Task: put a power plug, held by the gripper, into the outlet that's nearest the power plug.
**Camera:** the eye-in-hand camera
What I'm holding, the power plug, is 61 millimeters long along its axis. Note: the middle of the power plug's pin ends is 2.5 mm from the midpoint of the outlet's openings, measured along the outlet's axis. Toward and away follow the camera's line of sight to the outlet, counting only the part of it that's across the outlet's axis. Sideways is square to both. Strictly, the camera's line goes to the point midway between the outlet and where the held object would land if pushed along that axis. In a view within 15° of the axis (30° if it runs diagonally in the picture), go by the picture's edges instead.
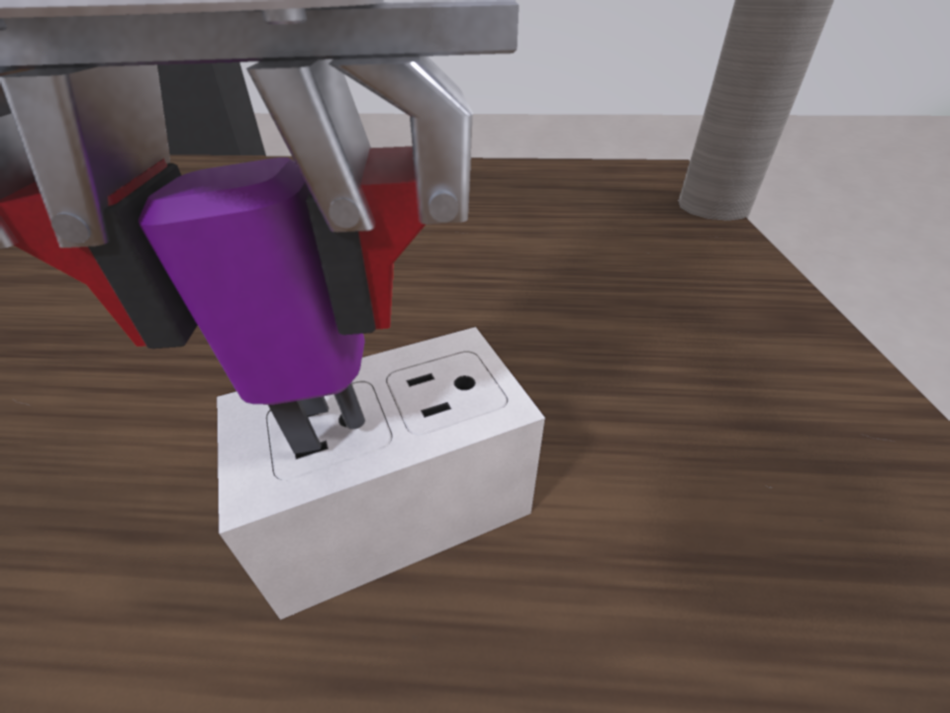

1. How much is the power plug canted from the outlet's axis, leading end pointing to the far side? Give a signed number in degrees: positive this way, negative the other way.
-5

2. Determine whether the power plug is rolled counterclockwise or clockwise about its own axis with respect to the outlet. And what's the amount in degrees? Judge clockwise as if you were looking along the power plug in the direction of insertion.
Clockwise, 18°

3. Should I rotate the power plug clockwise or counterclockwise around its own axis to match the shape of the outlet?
Counterclockwise

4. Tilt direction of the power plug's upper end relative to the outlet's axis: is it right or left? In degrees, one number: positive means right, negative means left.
-5

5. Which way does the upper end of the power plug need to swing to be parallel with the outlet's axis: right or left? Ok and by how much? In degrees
Right, 5°

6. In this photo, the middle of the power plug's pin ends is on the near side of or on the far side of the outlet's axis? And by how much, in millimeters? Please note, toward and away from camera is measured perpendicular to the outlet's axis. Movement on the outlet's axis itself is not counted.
Near side, 4 mm

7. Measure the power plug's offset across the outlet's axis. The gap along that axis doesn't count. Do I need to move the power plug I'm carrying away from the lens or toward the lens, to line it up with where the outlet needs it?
I need to move it away from the lens.

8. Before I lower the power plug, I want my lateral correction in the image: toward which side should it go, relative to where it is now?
The left.

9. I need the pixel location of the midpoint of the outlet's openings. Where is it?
[327, 425]

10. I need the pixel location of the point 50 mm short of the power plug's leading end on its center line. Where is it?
[250, 237]

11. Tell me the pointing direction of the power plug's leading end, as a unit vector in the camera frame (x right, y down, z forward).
[0.12, 0.79, 0.60]

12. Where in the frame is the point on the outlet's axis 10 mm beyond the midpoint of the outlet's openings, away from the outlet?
[319, 397]

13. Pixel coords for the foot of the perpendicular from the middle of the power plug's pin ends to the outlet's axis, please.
[325, 418]

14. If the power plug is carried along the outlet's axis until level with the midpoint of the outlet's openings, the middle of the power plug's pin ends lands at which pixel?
[335, 434]

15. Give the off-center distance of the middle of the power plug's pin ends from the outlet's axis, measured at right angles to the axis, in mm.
4 mm
